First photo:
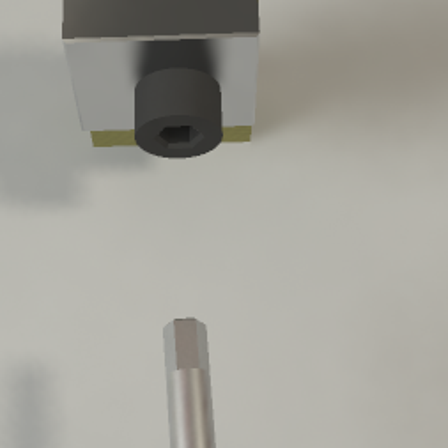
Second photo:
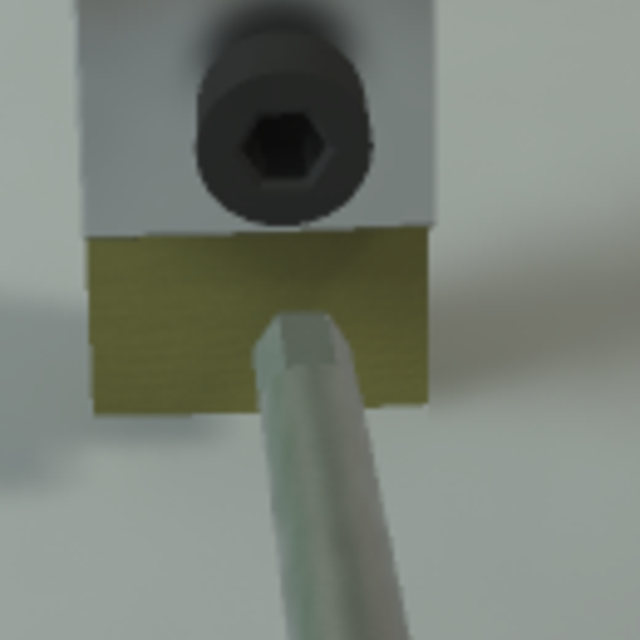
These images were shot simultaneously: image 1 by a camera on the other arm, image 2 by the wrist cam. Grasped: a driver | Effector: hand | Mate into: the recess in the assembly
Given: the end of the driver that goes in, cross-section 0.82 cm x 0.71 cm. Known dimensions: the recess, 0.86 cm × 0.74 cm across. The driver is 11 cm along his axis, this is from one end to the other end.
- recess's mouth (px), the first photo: (178, 137)
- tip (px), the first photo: (184, 324)
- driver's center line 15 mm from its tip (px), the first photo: (189, 401)
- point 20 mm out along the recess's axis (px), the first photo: (181, 227)
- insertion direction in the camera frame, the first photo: [-0.03, -0.91, 0.42]
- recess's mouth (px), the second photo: (284, 150)
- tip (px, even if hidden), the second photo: (300, 345)
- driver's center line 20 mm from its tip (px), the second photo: (321, 470)
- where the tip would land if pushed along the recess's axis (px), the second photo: (285, 150)
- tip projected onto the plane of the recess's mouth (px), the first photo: (179, 137)
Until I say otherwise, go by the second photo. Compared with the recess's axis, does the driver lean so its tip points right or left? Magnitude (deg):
2° left
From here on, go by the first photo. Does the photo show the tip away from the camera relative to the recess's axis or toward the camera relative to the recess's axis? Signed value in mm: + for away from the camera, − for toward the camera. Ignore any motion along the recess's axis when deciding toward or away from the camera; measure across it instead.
0
